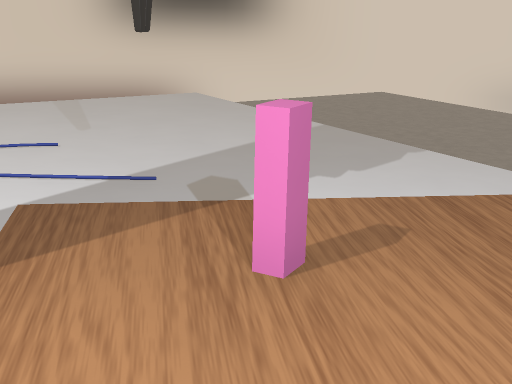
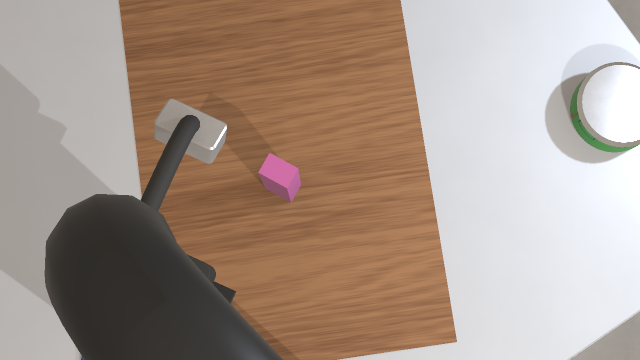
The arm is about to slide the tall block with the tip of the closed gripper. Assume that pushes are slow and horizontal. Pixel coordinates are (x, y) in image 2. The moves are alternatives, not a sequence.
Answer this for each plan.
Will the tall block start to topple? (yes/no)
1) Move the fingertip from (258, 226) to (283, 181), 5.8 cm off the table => yes
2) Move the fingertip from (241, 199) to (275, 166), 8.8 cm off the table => yes
